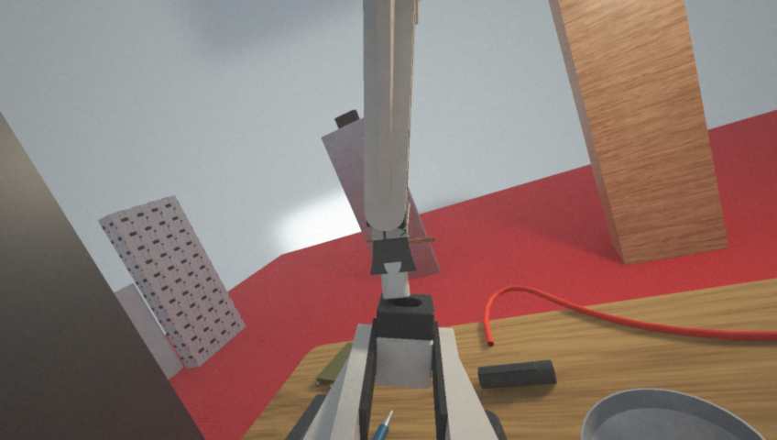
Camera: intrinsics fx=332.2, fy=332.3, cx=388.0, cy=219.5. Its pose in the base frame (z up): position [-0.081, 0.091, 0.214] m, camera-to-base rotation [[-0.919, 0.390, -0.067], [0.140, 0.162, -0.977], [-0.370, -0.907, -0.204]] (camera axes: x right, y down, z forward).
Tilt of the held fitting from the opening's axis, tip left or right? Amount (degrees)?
Right, 7.9 deg

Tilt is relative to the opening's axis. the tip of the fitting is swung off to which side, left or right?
right

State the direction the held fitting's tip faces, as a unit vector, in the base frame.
[0.30, 0.33, -0.90]

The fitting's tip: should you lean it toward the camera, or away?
away

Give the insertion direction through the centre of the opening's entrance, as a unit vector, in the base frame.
[0.39, -0.02, -0.92]

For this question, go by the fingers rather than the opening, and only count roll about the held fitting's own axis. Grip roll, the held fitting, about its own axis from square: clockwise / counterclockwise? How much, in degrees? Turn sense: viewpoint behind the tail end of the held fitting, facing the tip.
Counterclockwise, 1.5 deg
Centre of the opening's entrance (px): [406, 301]
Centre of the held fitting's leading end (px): [396, 297]
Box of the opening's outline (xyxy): [390, 297, 421, 306]
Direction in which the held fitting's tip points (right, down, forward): [0.10, 0.98, -0.16]
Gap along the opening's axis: 1 mm
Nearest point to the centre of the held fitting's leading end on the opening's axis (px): [406, 298]
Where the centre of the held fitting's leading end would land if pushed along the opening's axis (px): [396, 301]
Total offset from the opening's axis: 3 mm
